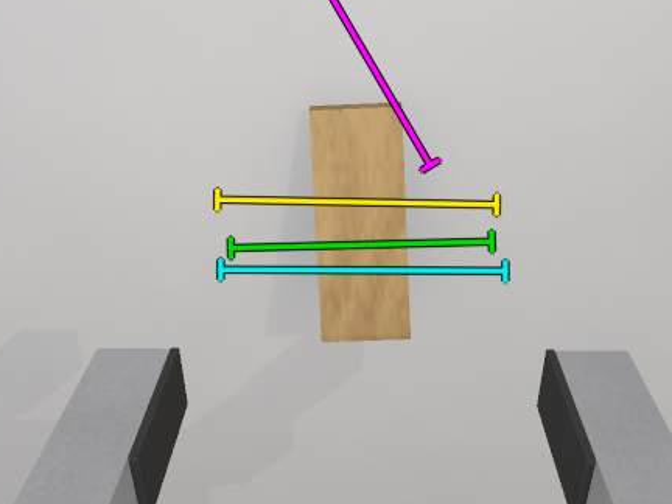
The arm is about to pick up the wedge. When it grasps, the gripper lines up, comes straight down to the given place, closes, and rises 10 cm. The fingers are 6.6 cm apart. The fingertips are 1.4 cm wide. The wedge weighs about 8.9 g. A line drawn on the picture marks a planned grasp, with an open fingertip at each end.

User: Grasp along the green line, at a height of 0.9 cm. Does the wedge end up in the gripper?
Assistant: Yes.
